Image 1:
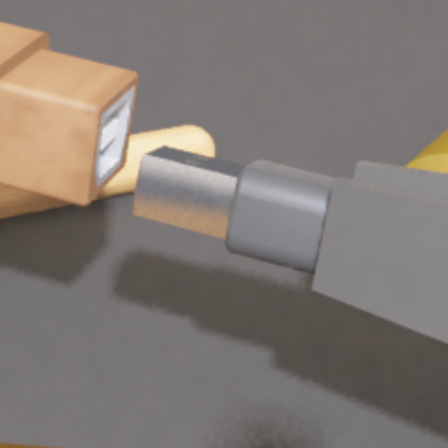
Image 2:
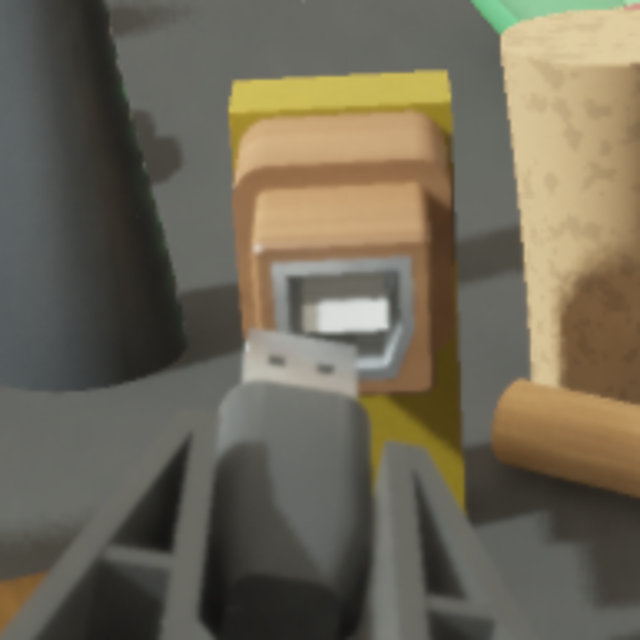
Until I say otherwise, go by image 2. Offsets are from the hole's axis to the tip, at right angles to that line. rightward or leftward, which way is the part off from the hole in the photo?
leftward
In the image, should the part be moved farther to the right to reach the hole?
Yes
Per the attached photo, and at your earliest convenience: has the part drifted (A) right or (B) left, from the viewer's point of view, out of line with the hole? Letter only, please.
B
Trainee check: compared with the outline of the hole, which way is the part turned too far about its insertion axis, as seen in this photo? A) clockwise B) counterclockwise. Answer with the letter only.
A
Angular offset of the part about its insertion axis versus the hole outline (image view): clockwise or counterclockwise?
clockwise
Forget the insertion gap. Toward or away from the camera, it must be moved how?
Toward the camera
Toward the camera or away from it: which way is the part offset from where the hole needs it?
Away
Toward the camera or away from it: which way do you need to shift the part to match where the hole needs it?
Toward
